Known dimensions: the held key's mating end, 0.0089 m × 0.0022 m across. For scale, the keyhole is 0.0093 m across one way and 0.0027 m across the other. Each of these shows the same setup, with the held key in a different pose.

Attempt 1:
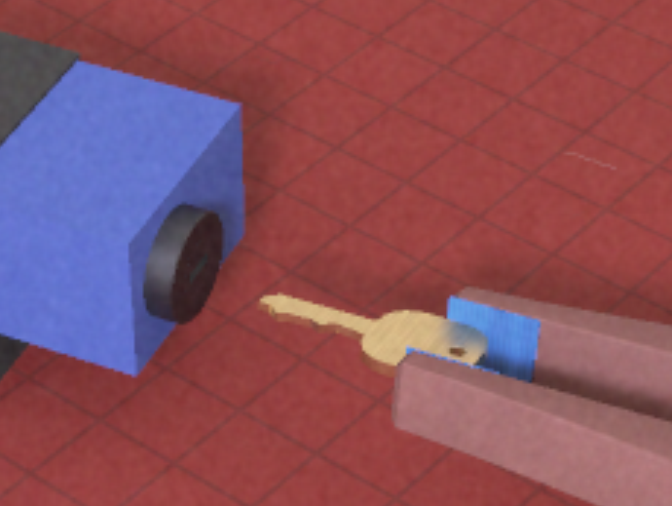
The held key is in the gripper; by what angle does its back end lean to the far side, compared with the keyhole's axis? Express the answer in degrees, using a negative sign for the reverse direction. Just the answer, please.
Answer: +0.7
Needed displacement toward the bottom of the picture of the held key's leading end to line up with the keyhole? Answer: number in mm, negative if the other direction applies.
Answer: -3.6

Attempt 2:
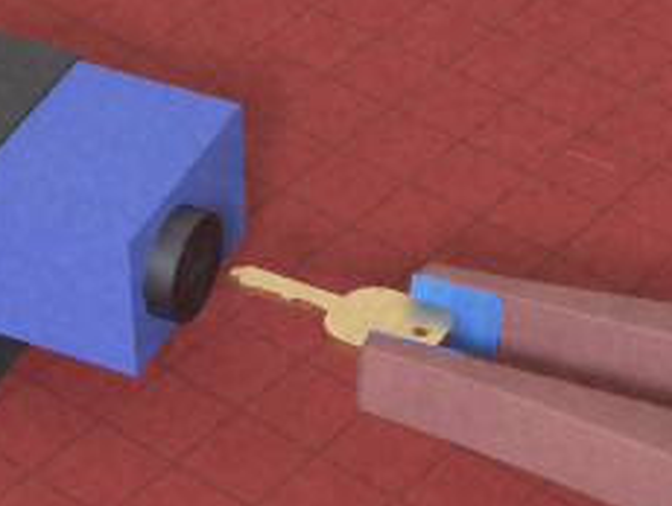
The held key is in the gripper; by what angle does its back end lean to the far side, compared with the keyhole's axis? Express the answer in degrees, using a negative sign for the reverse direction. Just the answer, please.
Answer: -2.0
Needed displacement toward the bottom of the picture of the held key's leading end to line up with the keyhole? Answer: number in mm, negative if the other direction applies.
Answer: +0.8

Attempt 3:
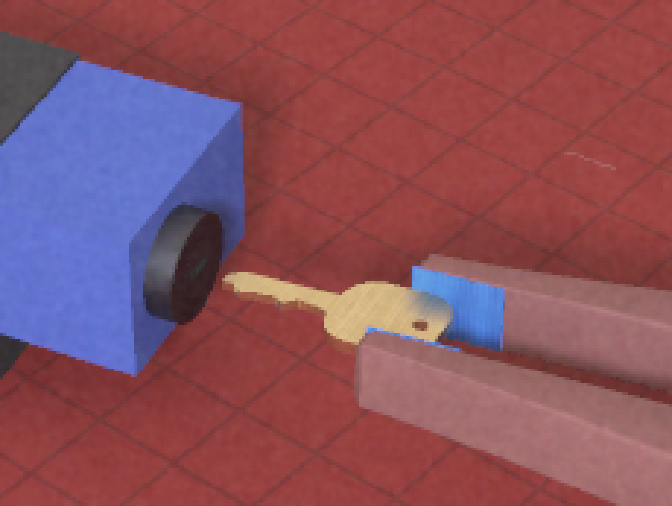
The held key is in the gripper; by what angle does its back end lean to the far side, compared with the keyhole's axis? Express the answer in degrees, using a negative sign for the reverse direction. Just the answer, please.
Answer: -0.7
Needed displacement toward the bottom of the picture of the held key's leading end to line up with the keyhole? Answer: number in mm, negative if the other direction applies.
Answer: -1.2
